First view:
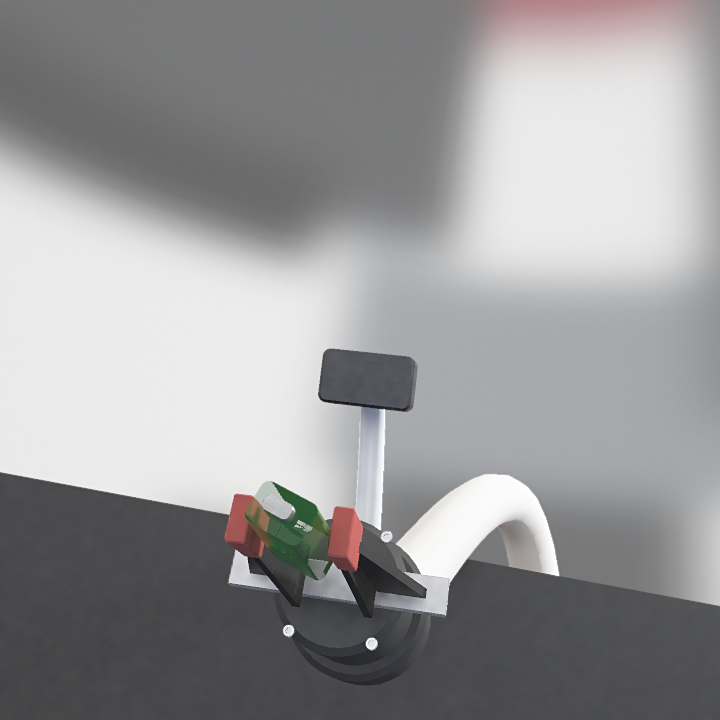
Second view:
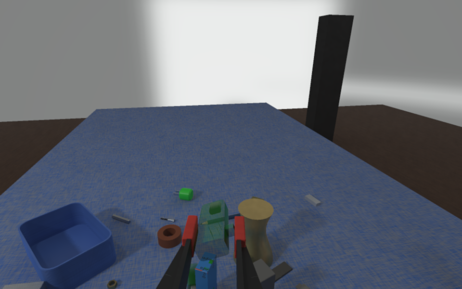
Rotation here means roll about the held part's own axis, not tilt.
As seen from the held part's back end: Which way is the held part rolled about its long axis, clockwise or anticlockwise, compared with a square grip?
anticlockwise
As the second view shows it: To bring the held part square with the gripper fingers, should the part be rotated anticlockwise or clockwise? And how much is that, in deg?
clockwise, 20.4°
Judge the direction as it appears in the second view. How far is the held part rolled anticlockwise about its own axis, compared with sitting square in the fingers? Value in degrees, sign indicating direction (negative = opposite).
20.4
